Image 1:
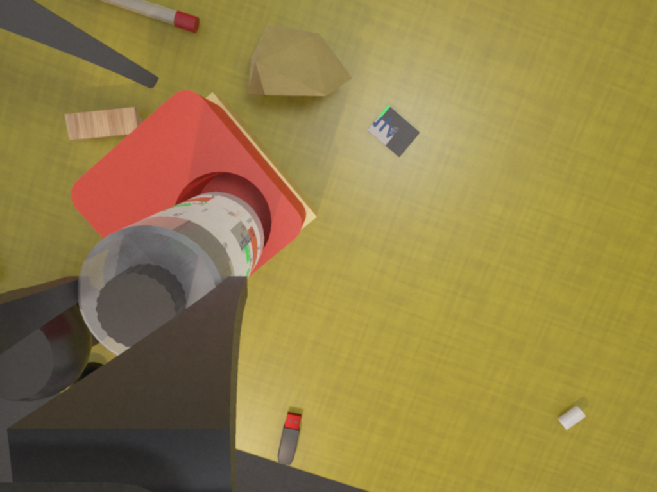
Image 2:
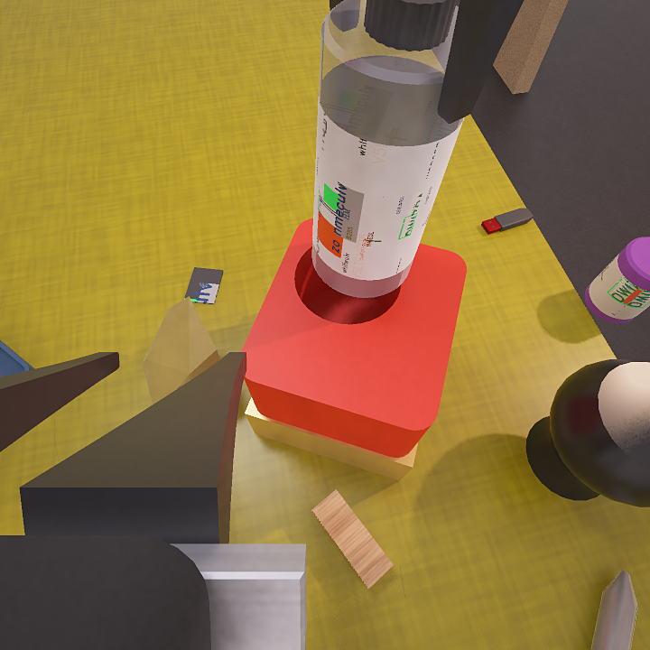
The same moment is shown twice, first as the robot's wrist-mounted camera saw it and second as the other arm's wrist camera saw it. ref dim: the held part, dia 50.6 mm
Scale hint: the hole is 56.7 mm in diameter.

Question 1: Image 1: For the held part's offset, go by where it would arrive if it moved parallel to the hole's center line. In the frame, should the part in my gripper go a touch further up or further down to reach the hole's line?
up

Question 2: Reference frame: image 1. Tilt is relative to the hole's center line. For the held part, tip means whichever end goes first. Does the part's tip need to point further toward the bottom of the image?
Yes

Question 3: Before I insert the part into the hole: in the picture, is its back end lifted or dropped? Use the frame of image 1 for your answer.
Dropped

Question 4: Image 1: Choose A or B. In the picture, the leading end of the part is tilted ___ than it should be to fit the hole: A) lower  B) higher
B
